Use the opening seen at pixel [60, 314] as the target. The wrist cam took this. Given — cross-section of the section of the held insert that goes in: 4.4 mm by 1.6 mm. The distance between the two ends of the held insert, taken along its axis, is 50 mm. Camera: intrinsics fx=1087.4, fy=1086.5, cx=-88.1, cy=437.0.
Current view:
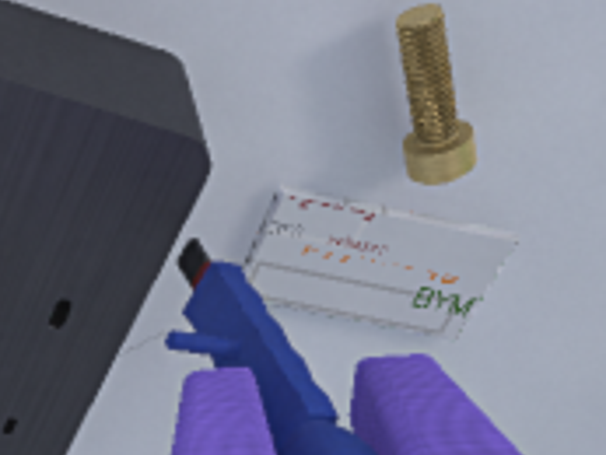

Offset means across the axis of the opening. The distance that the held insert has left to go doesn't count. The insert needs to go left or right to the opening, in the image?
Left
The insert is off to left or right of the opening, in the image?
Right
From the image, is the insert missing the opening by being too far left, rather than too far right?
No
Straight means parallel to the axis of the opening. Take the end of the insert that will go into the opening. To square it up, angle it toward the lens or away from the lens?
Away from the lens
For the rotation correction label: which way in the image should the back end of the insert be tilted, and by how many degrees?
Left, 14°
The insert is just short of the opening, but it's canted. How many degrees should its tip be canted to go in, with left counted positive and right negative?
-14°
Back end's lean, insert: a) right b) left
a
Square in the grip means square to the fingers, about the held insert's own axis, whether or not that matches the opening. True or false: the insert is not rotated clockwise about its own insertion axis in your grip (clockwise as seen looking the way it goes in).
False
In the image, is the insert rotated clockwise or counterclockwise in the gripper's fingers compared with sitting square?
clockwise
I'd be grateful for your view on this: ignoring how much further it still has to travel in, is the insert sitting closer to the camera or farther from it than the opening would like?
closer
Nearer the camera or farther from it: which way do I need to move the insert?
Farther from it.
